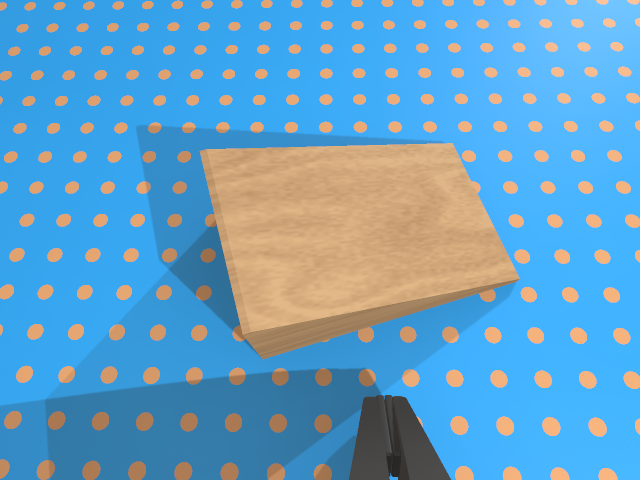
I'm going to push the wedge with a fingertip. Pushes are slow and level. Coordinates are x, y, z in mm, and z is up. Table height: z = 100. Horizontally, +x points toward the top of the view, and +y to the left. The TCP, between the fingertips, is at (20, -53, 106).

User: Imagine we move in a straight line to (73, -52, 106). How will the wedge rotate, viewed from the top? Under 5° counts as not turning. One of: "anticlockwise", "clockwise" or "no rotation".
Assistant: anticlockwise
